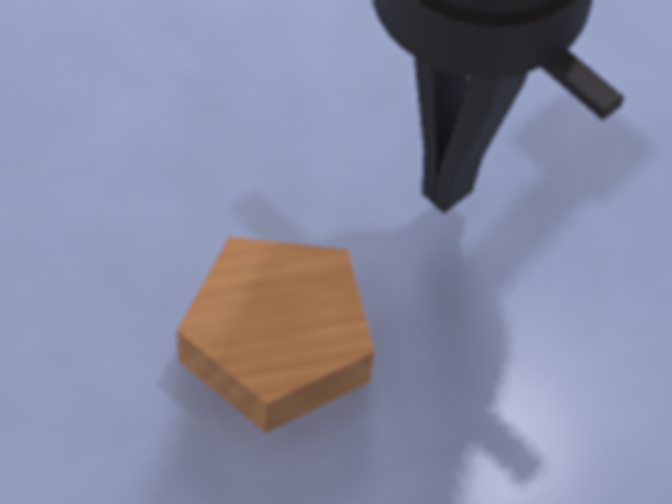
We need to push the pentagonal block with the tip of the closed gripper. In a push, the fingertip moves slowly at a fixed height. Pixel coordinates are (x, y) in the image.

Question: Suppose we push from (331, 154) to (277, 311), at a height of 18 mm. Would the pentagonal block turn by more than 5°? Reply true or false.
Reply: false
